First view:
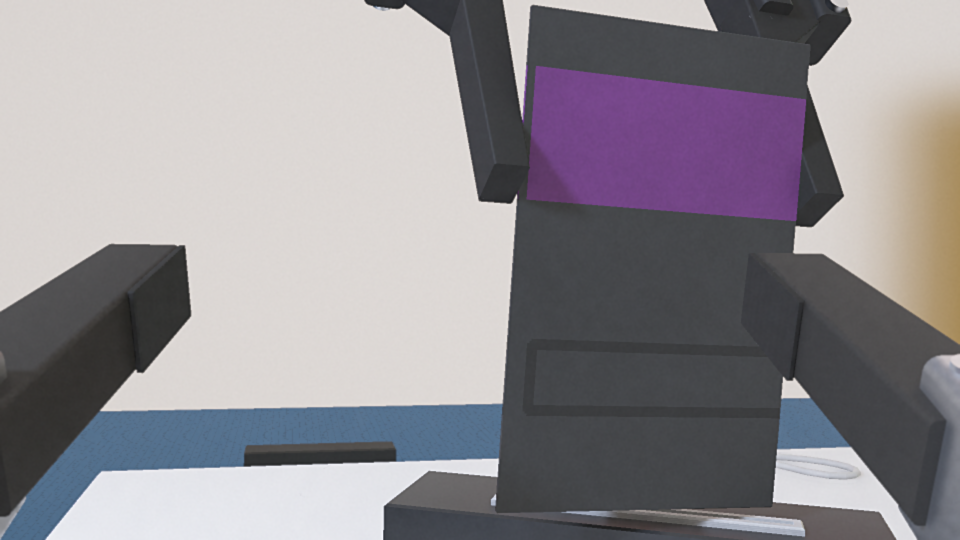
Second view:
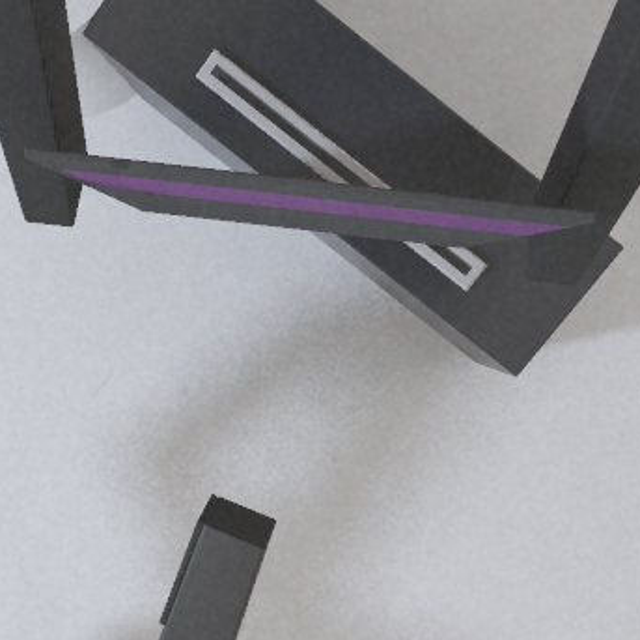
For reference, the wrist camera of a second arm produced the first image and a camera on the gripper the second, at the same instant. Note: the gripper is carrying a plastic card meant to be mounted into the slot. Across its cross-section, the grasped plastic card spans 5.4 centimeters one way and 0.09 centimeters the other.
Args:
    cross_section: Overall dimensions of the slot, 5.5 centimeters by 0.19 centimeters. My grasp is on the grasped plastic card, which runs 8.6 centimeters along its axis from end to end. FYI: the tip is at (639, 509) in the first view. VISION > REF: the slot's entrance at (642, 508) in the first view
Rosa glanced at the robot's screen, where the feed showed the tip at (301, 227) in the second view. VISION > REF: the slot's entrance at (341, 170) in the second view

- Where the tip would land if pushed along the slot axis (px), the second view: (301, 228)
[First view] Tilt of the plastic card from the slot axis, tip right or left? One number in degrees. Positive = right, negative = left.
-3
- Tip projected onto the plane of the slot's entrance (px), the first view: (639, 526)
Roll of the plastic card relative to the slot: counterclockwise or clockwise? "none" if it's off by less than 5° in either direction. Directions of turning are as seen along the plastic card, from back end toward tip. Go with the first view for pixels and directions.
Counterclockwise
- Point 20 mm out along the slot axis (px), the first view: (644, 404)
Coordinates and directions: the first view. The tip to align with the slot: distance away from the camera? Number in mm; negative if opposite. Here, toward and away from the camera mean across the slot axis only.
11.4
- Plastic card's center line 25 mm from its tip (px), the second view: (302, 219)
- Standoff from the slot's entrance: 3.1 mm
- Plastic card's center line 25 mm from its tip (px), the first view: (650, 371)
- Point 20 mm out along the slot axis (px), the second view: (342, 154)
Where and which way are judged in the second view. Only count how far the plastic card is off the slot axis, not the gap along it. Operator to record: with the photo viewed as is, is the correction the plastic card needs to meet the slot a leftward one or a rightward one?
Rightward
